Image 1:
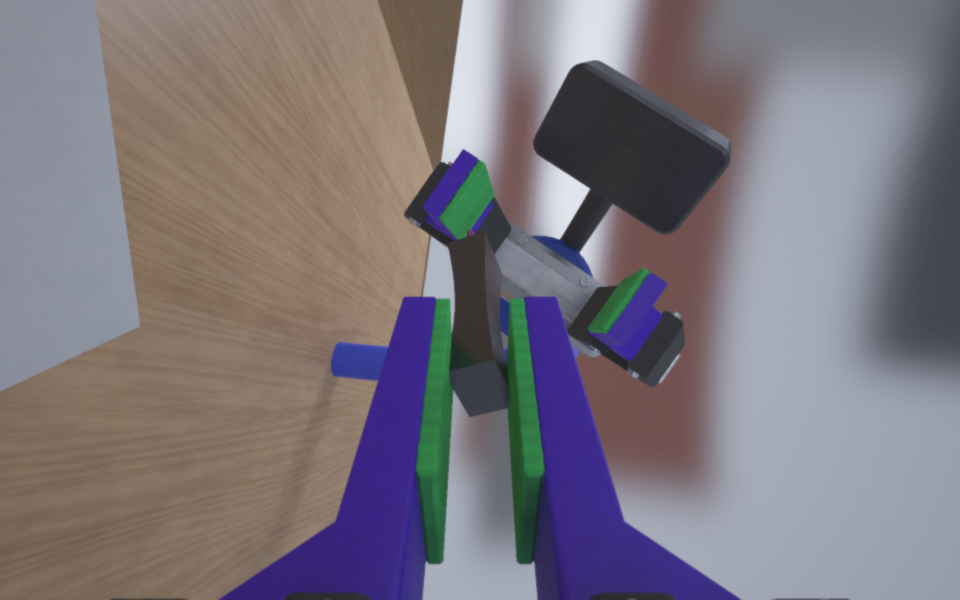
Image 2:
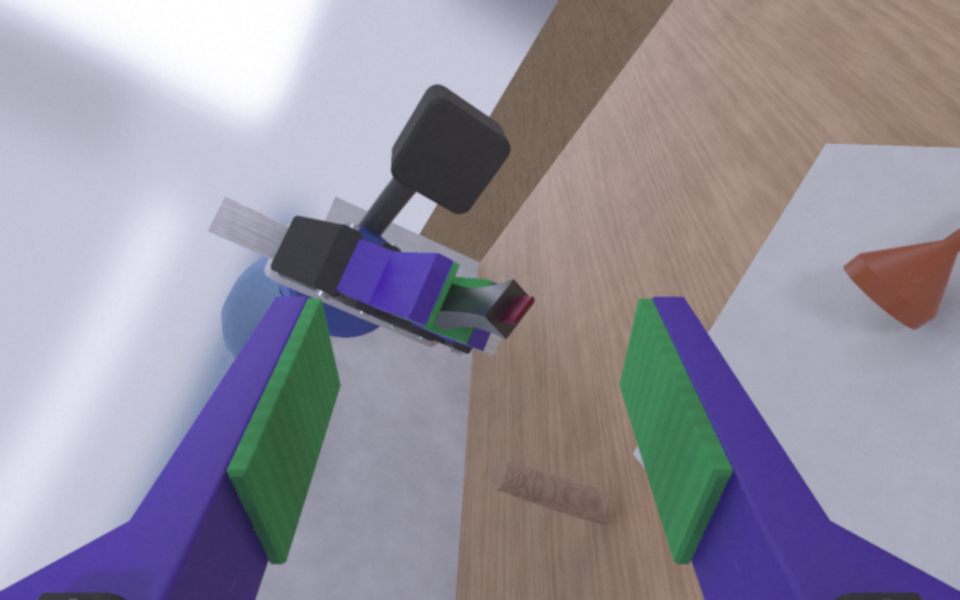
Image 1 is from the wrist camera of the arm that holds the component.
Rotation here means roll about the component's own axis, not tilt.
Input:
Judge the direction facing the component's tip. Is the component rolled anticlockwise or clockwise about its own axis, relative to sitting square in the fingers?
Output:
Clockwise
